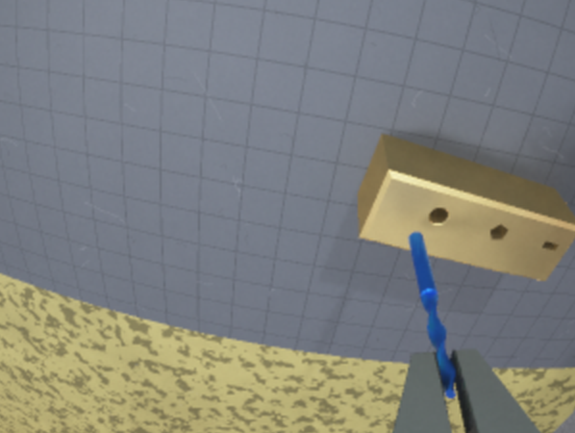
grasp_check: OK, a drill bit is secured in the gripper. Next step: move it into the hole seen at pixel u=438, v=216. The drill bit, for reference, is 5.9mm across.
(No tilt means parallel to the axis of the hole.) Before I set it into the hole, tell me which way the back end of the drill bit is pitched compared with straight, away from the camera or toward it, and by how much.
Away from the camera by 2°

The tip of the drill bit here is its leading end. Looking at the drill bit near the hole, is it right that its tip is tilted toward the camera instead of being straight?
Yes

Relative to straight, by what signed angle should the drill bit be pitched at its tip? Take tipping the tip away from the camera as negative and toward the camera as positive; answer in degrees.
-2°

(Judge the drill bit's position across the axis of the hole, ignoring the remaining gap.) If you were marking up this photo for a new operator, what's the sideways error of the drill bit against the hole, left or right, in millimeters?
Left, 10.9 mm

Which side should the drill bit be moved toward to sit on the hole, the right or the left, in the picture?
right

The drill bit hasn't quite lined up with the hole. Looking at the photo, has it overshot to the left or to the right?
It has overshot to the left.
